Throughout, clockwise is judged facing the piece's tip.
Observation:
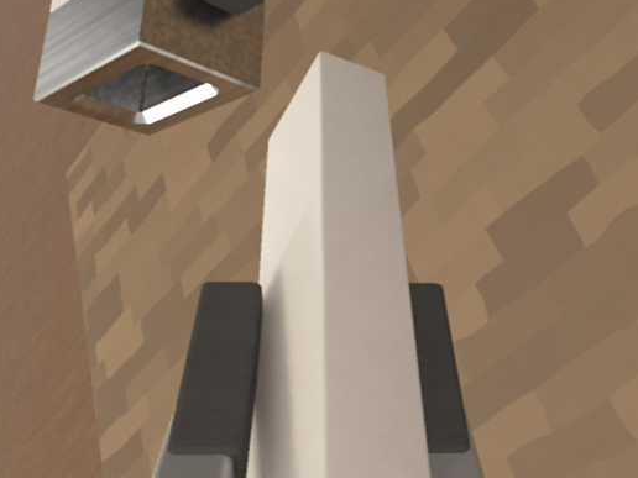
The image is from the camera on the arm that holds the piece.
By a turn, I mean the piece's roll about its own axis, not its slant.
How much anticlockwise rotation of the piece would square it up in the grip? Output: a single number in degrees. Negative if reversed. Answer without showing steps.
-24.3

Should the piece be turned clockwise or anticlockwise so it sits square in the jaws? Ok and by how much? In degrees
24.3° clockwise
